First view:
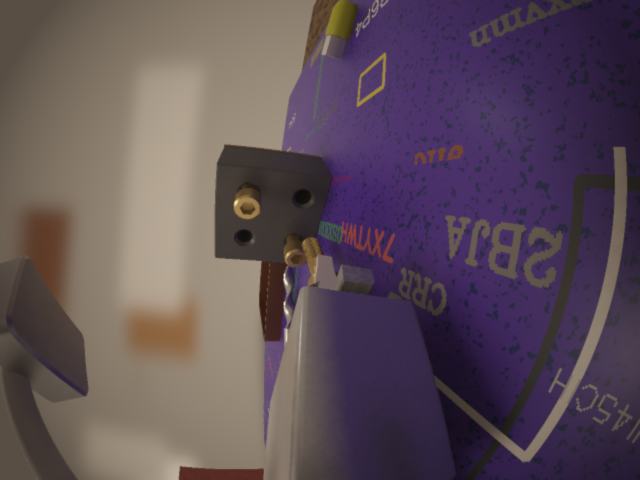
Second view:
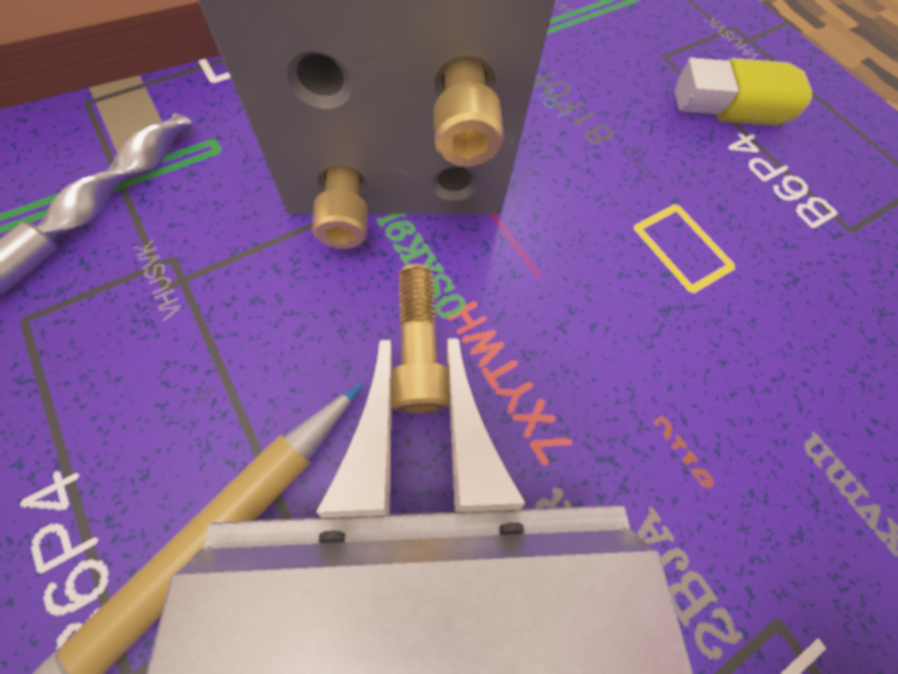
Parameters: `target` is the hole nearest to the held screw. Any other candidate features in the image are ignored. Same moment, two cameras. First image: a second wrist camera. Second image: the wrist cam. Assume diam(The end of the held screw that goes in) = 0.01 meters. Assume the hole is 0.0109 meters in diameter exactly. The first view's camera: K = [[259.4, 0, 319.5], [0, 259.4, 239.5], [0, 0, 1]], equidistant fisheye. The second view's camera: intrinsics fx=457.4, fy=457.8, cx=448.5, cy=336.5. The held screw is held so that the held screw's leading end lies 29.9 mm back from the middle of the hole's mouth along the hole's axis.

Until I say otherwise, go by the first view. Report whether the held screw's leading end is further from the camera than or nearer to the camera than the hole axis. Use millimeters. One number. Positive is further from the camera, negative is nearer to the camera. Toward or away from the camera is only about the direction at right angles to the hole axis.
12.5

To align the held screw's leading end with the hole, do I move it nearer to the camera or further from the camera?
Nearer
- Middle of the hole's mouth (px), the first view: [303, 198]
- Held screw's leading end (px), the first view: [310, 243]
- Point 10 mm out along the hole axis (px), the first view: [305, 206]
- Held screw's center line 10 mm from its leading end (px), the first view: [314, 254]
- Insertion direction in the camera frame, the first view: [-0.19, -0.61, 0.77]
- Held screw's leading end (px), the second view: [415, 272]
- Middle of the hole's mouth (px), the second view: [455, 184]
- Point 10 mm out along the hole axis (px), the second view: [456, 210]
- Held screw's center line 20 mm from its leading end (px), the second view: [418, 337]
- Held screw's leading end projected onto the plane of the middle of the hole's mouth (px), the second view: [414, 189]
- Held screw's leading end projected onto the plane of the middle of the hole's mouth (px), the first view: [303, 215]
